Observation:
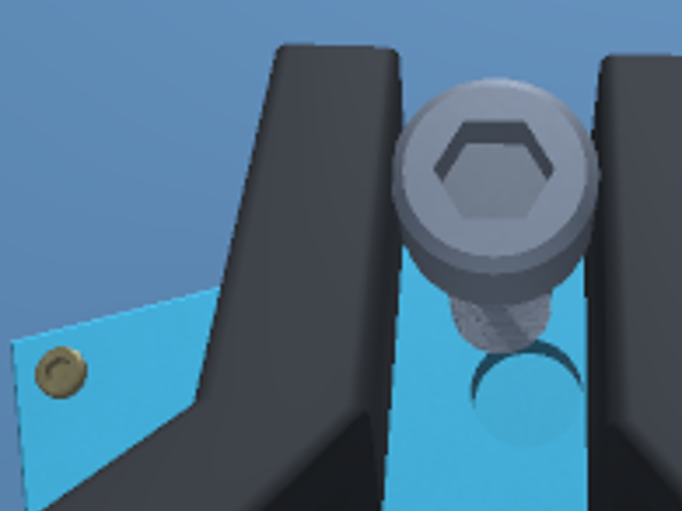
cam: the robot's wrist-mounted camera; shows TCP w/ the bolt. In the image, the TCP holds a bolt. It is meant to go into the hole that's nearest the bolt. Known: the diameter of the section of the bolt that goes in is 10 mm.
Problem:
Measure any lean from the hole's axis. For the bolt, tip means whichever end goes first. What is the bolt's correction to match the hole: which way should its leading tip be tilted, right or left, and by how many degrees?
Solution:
Right, 2 degrees
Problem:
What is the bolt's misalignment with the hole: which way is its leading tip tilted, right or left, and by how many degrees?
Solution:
Left, 2 degrees
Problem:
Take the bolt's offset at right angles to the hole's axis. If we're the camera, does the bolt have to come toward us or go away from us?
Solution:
toward us
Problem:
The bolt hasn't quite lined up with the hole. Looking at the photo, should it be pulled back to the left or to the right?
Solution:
It should be pulled back to the right.
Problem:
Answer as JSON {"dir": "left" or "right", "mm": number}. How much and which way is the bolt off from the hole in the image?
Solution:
{"dir": "left", "mm": 0.9}
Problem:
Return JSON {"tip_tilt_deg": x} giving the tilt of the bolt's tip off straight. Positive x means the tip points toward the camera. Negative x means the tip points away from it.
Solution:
{"tip_tilt_deg": -7}
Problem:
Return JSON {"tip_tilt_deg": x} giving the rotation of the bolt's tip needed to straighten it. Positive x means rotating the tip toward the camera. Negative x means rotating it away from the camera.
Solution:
{"tip_tilt_deg": 7}
